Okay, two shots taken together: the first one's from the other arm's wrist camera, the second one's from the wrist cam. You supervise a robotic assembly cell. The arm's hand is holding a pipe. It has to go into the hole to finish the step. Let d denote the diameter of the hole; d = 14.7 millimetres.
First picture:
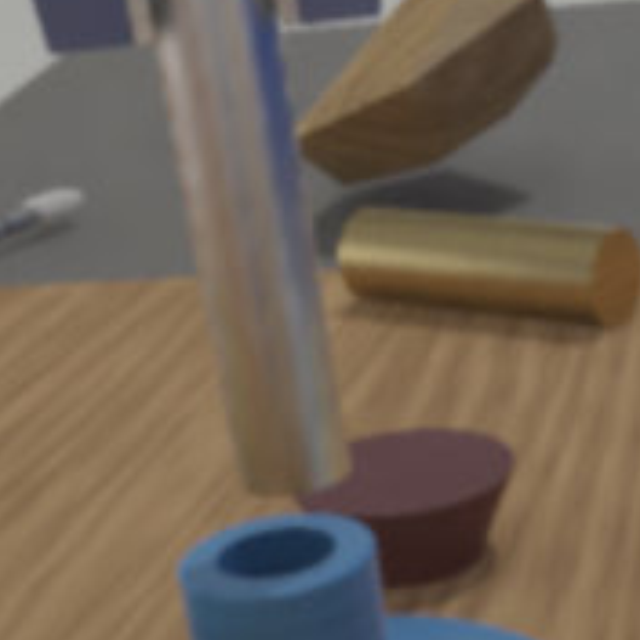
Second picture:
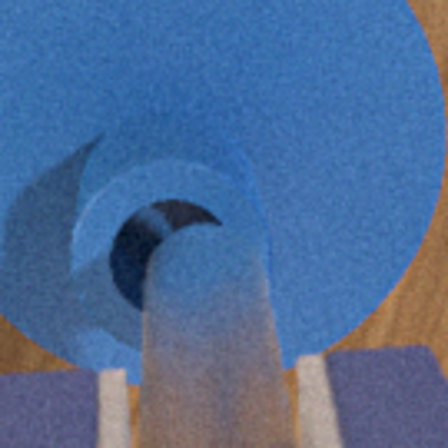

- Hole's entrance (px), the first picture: (276, 552)
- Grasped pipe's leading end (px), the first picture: (294, 474)
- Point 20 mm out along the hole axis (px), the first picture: (251, 397)
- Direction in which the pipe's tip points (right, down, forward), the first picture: [0.09, 0.93, 0.35]
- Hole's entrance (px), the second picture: (172, 259)
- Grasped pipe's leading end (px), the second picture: (205, 282)
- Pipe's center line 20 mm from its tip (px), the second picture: (209, 341)
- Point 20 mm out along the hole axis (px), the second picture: (175, 313)
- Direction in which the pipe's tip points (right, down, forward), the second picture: [-0.05, -0.18, 0.98]
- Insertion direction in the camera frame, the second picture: [-0.07, -0.18, 0.98]
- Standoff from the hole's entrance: 10 mm
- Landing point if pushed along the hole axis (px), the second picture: (202, 257)
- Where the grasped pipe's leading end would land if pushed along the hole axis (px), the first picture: (305, 546)
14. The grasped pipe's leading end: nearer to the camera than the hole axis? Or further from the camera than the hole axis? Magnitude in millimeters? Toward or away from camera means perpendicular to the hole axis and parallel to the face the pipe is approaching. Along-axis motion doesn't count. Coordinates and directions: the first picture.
0 mm
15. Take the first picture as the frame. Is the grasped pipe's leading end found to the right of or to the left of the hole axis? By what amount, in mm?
Right, 4 mm
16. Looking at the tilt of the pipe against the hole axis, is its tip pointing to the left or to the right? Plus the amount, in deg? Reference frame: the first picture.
Right, 1°
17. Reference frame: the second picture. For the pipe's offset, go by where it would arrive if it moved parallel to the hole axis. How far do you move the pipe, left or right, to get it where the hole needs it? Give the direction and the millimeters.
4 mm left
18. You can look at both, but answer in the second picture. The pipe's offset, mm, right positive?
4 mm
